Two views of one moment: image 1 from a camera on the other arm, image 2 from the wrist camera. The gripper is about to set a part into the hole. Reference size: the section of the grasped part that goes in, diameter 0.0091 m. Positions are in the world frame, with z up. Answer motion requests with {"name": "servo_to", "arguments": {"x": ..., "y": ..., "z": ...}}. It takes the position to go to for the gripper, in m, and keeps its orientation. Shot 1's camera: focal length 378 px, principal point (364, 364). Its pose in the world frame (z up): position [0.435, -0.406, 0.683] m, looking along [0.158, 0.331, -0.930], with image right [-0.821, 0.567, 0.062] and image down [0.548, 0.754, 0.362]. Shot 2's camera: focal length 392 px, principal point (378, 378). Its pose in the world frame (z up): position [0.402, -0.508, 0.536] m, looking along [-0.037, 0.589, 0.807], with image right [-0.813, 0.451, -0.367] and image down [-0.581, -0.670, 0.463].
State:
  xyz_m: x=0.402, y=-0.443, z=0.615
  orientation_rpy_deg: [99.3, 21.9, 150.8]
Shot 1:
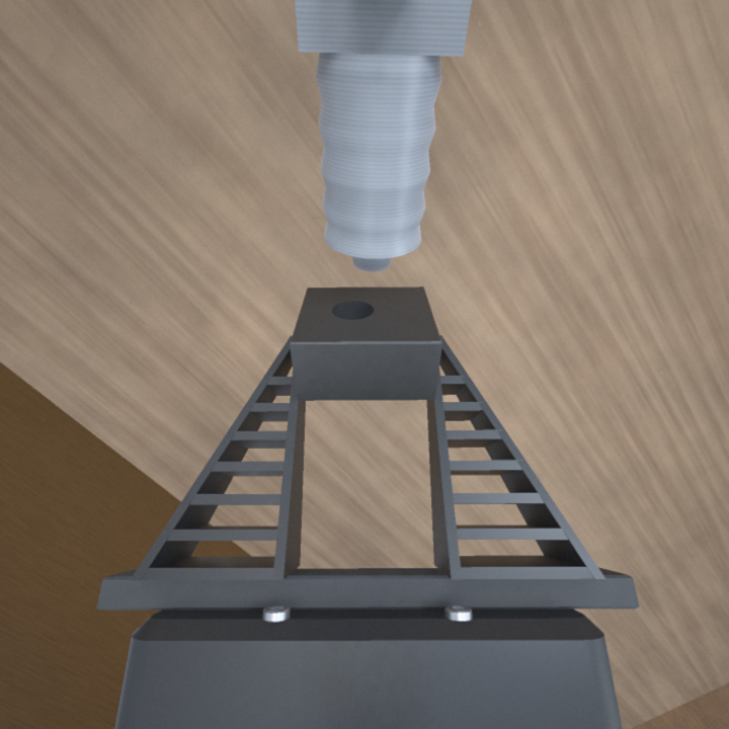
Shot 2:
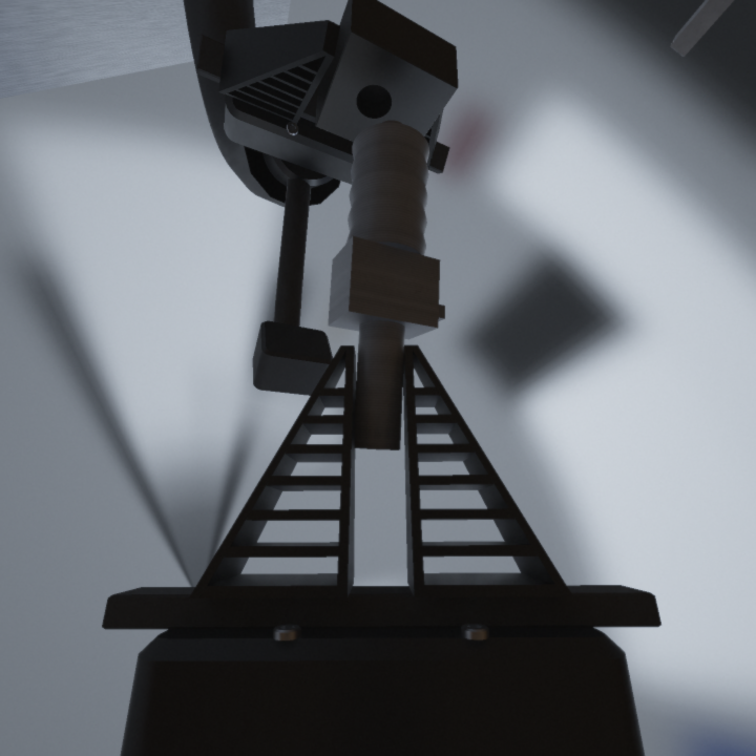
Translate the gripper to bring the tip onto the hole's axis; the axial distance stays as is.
{"name": "servo_to", "arguments": {"x": 0.406, "y": -0.445, "z": 0.617}}
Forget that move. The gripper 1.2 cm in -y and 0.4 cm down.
{"name": "servo_to", "arguments": {"x": 0.402, "y": -0.455, "z": 0.611}}
